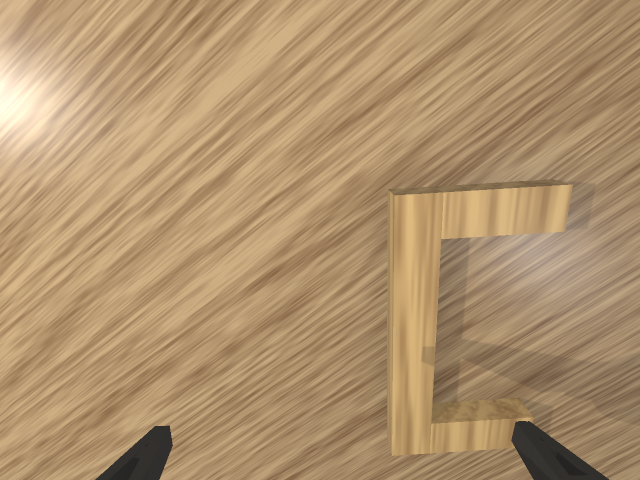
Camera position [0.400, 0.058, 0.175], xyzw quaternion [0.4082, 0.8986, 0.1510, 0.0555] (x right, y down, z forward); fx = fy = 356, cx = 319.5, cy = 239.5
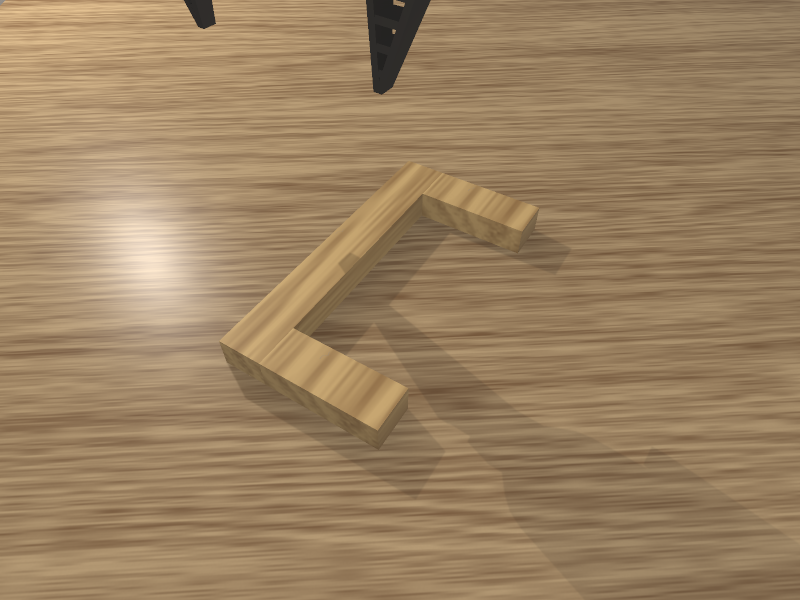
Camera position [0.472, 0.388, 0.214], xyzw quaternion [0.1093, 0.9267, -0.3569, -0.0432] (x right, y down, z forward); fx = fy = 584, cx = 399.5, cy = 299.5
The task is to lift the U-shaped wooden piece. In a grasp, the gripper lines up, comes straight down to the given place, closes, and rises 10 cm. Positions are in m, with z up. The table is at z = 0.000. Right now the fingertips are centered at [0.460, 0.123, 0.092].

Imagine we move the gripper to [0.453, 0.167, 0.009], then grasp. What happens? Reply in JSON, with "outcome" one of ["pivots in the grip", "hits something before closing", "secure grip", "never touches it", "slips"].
{"outcome": "secure grip"}
